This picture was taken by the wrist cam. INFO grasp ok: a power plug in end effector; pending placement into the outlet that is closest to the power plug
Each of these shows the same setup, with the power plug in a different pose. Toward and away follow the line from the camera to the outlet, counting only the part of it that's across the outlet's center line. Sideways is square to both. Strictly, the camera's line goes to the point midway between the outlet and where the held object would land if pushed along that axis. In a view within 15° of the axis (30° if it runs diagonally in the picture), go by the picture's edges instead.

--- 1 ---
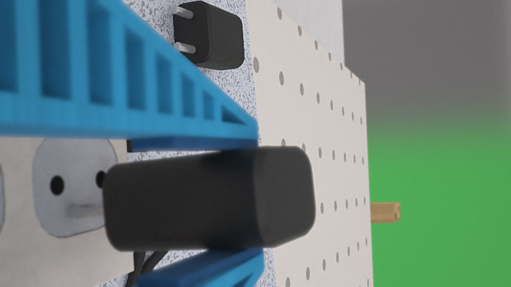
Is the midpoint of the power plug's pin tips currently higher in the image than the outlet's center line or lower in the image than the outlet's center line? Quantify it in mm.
lower, 7.6 mm
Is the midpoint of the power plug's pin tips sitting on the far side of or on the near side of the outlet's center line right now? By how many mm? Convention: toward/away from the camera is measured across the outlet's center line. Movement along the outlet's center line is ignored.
far side, 5.6 mm
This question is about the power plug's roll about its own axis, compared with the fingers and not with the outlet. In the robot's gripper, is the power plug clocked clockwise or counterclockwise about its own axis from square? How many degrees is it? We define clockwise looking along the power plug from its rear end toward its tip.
counterclockwise, 0.1°
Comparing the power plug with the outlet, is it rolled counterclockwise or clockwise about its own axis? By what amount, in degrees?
clockwise, 2.1°
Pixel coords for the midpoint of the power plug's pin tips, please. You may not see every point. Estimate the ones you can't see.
(96, 207)
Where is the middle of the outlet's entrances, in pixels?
(80, 182)
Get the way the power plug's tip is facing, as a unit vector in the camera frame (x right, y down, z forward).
[-0.89, 0.11, 0.44]

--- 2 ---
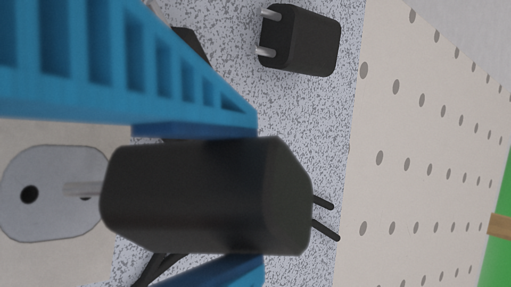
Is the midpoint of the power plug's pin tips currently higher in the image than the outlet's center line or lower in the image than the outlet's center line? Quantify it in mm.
higher, 1.1 mm
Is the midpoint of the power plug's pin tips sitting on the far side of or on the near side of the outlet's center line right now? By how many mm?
far side, 2.3 mm
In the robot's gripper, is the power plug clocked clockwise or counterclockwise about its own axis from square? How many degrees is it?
clockwise, 25.4°
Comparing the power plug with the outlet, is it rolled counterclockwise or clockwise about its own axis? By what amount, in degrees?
clockwise, 25.4°
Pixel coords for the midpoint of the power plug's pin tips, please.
(87, 201)
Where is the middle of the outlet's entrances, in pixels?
(59, 193)
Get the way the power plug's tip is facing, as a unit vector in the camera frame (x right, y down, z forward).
[-0.92, 0.05, 0.38]

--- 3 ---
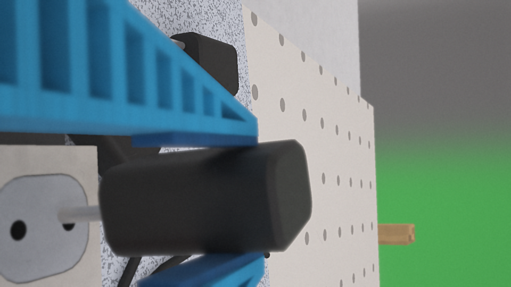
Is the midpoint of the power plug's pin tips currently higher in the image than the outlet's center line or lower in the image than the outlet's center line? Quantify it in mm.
higher, 5.6 mm
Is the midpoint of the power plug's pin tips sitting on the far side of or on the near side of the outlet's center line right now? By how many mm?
far side, 3.9 mm
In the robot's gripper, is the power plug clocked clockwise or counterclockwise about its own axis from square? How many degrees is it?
counterclockwise, 9.9°
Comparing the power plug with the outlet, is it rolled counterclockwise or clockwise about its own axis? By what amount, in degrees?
counterclockwise, 10.0°
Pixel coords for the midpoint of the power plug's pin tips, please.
(82, 206)
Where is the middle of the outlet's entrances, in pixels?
(45, 225)
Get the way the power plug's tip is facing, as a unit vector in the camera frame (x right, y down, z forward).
[-0.94, 0.10, 0.33]

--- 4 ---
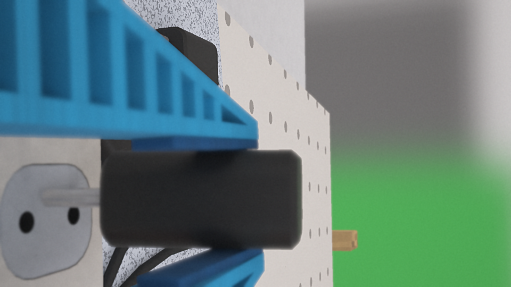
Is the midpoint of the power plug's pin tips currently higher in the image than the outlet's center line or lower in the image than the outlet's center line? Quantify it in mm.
higher, 5.8 mm
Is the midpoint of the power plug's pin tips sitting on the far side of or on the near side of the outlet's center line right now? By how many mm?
far side, 0.1 mm
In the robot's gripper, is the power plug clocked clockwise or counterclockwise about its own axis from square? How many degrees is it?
clockwise, 1.5°
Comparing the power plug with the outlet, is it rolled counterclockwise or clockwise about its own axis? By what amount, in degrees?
clockwise, 1.0°
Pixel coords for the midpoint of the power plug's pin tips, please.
(62, 196)
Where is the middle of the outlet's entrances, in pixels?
(51, 218)
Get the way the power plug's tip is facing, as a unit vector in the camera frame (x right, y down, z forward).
[-0.99, 0.01, 0.12]

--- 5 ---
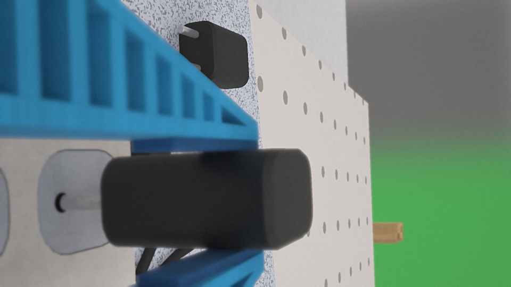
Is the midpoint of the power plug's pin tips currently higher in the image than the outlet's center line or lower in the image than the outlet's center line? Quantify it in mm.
0.0 mm
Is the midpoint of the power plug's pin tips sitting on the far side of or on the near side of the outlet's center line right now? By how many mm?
0.0 mm
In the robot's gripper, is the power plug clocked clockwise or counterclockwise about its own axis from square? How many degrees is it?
0.0°
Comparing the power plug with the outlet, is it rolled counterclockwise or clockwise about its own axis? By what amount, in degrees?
0.0°
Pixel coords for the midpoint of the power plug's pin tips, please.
(87, 199)
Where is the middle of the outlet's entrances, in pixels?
(85, 199)
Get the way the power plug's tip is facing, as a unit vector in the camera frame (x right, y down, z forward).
[-0.92, 0.05, 0.38]
